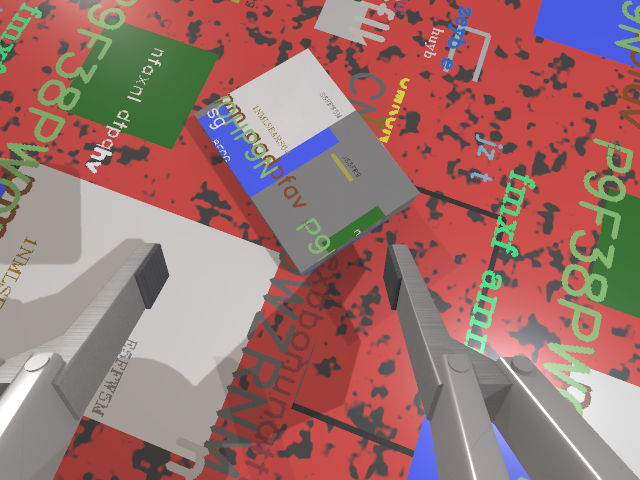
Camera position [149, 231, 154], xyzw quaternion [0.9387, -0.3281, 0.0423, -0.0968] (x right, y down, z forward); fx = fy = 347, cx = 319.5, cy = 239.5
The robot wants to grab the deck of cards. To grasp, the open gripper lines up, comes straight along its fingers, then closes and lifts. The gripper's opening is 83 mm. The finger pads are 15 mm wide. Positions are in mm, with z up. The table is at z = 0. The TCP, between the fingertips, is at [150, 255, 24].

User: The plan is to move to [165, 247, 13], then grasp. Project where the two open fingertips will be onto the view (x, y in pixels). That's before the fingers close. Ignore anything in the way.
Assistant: [218, 256] and [419, 257]

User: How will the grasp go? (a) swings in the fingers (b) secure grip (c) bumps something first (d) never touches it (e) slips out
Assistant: e
